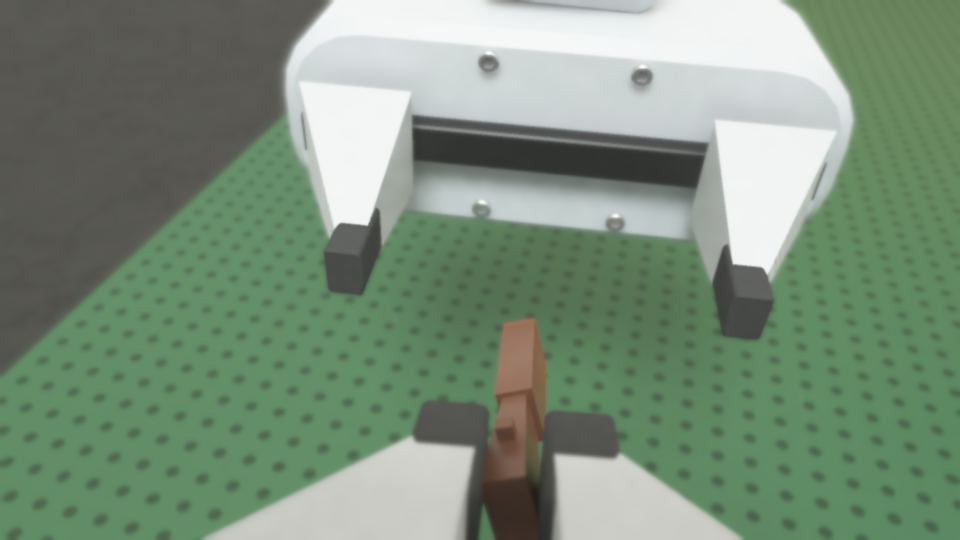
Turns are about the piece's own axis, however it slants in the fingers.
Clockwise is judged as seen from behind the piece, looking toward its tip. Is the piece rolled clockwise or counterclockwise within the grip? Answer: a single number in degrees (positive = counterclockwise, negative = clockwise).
17

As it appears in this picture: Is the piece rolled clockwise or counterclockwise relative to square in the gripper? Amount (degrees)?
counterclockwise, 17 degrees

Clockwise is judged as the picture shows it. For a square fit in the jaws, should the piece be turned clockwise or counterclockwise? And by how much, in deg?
clockwise, 17 degrees

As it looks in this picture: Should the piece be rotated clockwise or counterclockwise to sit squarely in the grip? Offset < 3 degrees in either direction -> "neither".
clockwise
